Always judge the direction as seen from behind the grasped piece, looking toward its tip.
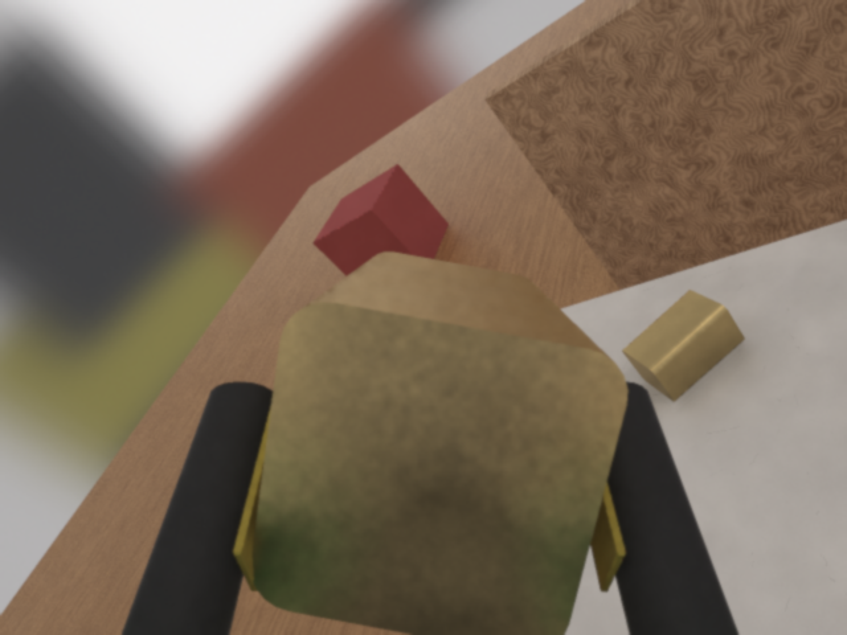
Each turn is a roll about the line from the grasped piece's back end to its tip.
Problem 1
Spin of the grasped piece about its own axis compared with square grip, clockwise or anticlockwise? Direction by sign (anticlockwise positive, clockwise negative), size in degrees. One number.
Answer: -10
